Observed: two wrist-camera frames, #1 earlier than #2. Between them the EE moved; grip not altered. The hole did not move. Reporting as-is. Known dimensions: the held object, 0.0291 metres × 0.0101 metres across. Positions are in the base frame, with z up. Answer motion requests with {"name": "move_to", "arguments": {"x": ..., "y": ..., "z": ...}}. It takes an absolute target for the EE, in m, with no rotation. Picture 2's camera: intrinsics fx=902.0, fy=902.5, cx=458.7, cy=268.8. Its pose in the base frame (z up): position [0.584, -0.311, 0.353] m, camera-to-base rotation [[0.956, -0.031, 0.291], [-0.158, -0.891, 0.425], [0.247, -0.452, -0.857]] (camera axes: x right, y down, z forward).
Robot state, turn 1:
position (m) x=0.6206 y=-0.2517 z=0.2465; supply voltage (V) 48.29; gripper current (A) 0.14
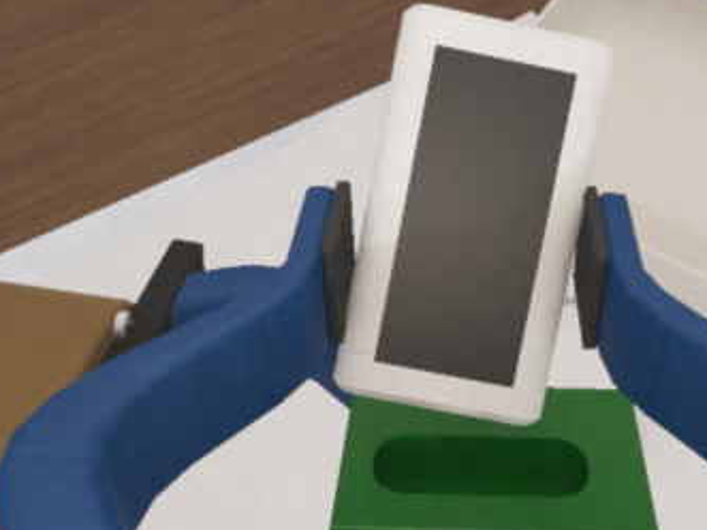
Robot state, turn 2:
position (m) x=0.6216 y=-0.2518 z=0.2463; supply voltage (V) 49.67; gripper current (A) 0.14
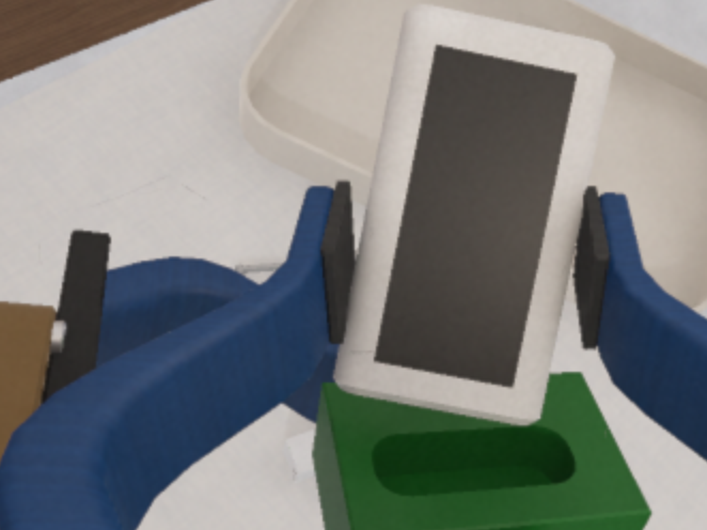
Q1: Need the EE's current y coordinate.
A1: -0.2518

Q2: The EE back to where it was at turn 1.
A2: {"name": "move_to", "arguments": {"x": 0.6206, "y": -0.2517, "z": 0.2465}}
